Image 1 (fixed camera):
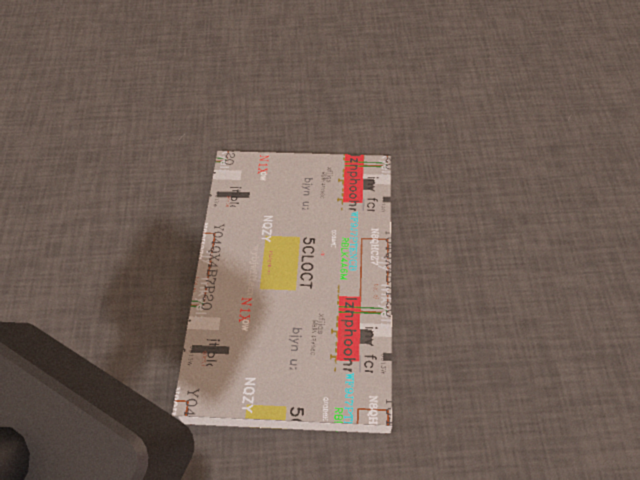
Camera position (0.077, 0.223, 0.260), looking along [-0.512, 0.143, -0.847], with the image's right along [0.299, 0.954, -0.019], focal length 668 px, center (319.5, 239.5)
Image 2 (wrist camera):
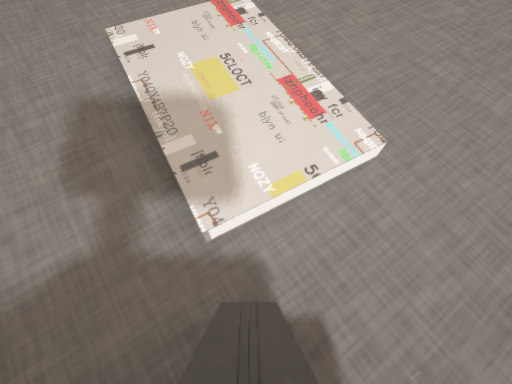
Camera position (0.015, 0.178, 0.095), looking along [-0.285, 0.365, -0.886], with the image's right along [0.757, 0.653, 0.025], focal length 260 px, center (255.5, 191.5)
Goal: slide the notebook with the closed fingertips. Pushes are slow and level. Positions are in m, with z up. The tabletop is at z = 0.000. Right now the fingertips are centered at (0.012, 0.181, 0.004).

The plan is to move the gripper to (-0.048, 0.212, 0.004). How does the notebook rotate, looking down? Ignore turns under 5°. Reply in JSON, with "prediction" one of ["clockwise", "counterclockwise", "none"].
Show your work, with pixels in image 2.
The push goes from (248, 310) to (192, 150).
In image 2, it goes mostly up.
The center of mass is at (229, 87).
The push's line passes left of the center of mass.
Pushing up, left of the center of mass, turns it clockwise.
Answer: {"prediction": "clockwise"}

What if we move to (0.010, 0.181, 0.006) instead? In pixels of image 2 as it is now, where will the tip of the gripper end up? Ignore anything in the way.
(244, 306)

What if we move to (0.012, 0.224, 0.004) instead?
(323, 217)
